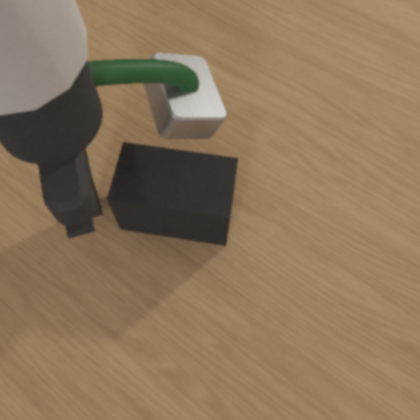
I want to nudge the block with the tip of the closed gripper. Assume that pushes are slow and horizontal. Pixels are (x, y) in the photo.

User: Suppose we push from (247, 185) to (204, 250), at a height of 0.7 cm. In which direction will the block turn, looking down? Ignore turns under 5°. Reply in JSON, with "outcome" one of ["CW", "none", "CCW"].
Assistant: {"outcome": "CW"}
